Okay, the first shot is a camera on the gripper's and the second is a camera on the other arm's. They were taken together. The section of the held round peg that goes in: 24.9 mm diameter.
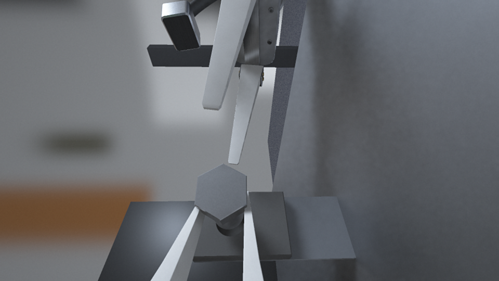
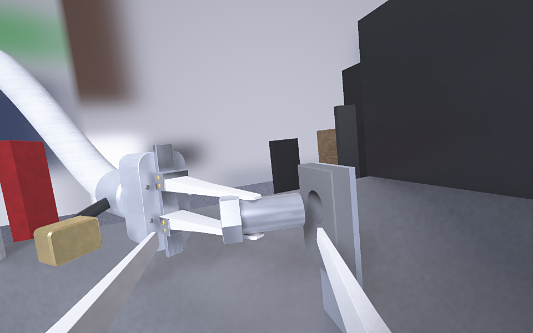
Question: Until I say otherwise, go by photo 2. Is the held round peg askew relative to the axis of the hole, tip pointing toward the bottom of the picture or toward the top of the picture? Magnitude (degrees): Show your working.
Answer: Tip at (302, 208)
50 mm back along its center line: (236, 217)
If it were straight, that would be at (237, 221)
The difference has a component of 3.9 px toward the top of the picture
At about 1.43 px/mm, that's 3.9 / 1.43 = 2.7 mm
Its rear end leans asin(2.7 / 50) = 3° that way, so its tip points toward the bottom of the picture
Final answer: 3 degrees down

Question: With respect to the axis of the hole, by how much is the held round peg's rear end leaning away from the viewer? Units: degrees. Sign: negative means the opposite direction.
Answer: 7

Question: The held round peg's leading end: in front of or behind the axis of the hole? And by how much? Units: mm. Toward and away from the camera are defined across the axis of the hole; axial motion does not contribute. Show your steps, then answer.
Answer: Photo 2: tip at (302, 208), hole at (315, 206)
Photo 1: tip at (229, 214), hole at (230, 220)
Let g be the gap along the axis, d the offset away from photo 2's camera, and s the offset downward in photo 2
s ≈ -0.4 mm
In photo 2 it looks 9.5 mm out along the axis: 0.91 g + 0.42 d = 9.5
In photo 1 it looks 5.5 mm out along the axis: 0.33 g - 0.93 d + 0.13 s = 5.5
Solving: g = 11.3 mm, d = -1.9 mm
Final answer: 1.9 mm in front

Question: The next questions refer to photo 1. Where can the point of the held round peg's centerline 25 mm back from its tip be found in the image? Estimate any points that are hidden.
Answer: (226, 205)

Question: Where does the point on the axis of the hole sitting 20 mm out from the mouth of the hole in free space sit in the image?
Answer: (229, 211)

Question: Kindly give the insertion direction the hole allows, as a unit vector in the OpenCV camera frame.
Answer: [-0.02, 0.65, 0.76]

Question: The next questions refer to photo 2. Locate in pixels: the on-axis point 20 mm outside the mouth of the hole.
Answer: (291, 211)

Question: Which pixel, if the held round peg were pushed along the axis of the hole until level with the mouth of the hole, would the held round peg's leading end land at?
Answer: (316, 206)

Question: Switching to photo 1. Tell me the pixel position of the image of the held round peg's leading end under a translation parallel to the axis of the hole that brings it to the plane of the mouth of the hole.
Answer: (229, 218)

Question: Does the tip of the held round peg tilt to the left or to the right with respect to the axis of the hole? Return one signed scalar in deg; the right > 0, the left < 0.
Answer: 2

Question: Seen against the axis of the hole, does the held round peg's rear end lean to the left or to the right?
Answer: left

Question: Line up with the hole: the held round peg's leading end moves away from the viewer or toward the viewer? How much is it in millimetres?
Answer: 1.8 mm toward
